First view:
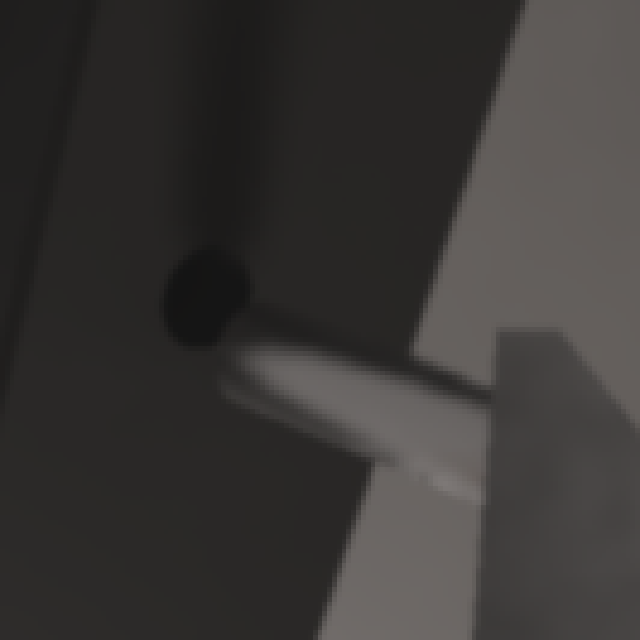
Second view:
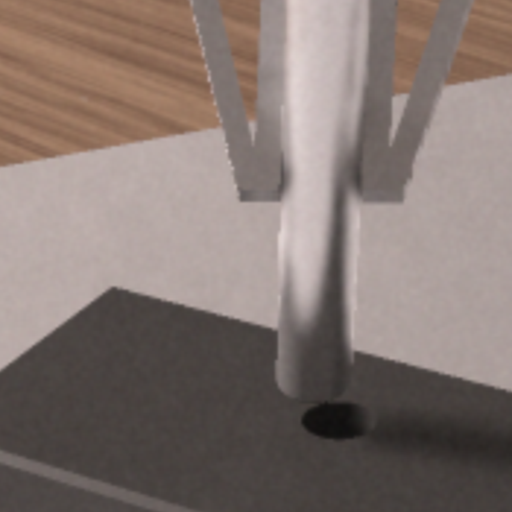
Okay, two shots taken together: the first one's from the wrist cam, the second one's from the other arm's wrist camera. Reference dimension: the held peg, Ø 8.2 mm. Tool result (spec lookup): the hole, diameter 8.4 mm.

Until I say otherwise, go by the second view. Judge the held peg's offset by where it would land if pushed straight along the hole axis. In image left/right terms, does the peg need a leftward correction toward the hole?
No
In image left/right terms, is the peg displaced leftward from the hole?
Yes
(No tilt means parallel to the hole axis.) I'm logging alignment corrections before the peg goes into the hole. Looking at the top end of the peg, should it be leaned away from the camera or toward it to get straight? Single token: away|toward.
away
